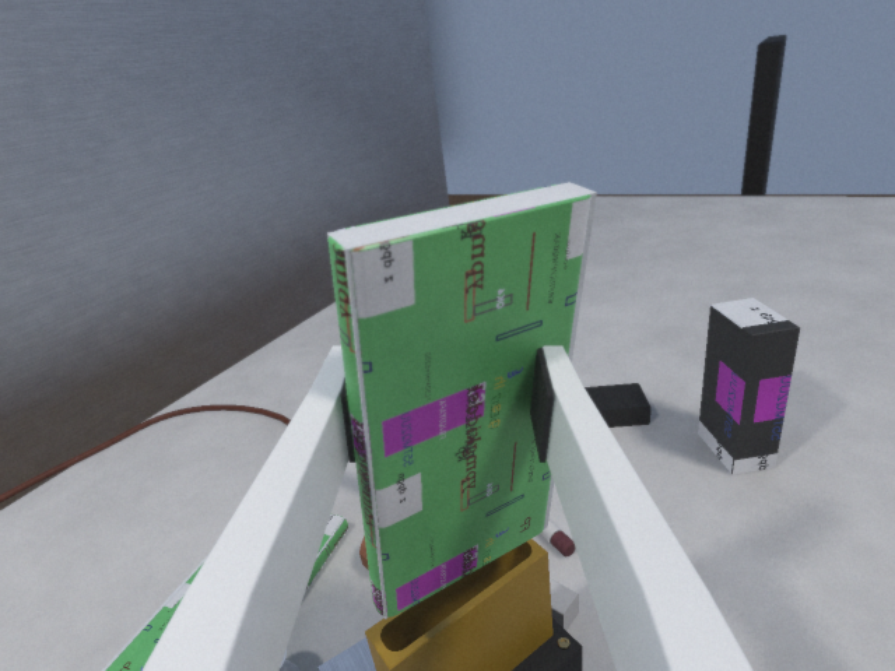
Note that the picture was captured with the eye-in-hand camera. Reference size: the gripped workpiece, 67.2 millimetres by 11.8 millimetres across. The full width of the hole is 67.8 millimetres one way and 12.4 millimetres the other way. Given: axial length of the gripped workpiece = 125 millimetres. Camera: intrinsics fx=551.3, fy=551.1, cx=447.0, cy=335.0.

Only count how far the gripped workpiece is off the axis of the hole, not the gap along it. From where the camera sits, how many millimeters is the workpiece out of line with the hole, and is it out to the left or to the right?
2.8 mm, to the right
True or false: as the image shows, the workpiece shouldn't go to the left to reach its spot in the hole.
False
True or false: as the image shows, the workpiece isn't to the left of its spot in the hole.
True
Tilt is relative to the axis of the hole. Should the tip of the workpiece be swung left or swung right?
It should be swung right.
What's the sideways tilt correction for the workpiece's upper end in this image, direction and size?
Left, 6°
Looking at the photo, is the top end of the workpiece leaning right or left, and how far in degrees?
Right, 6°
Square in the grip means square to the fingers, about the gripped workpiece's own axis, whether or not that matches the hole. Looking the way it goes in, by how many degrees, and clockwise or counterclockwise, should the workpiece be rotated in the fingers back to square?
It should be rotated 32° clockwise back to square.
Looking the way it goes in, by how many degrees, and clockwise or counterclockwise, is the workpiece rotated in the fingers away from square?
It's rotated 32° counterclockwise away from square.
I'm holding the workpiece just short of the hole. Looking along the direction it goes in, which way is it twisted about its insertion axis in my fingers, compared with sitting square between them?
Counterclockwise
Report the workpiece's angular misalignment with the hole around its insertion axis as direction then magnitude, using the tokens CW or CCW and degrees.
CW 4
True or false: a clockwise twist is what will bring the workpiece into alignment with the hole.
False
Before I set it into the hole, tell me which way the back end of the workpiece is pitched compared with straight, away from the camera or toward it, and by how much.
Toward the camera by 6°
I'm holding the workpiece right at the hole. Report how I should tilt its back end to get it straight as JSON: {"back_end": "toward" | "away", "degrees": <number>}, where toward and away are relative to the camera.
{"back_end": "away", "degrees": 6}
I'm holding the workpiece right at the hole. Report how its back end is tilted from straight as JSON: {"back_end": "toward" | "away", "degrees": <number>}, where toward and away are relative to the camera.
{"back_end": "toward", "degrees": 6}
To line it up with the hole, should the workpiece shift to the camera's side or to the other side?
the other side
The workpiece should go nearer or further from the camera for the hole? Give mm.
Further, 8.5 mm.
